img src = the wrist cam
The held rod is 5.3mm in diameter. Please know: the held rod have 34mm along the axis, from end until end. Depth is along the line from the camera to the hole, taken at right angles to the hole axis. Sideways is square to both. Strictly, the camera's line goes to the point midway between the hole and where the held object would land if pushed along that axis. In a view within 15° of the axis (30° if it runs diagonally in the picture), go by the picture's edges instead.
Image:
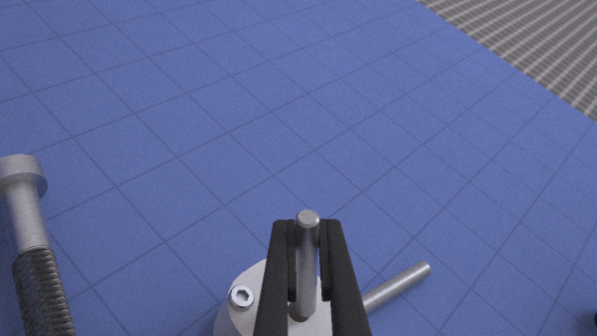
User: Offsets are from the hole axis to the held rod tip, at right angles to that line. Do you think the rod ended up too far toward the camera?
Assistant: No
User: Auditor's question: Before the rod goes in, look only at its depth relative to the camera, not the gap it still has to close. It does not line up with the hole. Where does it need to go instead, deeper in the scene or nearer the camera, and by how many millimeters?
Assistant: Nearer the camera, 1.2 mm
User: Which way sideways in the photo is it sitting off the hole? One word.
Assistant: right
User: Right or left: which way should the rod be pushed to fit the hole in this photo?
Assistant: It should be pushed to the left.
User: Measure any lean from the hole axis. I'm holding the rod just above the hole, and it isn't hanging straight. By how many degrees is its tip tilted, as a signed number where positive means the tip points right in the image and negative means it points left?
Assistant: 17.2°
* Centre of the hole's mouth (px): (298, 311)
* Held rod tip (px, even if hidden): (305, 308)
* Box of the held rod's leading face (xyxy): [297, 301, 313, 316]
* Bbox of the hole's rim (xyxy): [287, 300, 309, 321]
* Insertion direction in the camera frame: [-0.33, 0.77, 0.55]
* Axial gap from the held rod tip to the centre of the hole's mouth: 0.8 mm
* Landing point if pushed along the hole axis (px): (304, 310)
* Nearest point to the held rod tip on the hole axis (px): (299, 309)
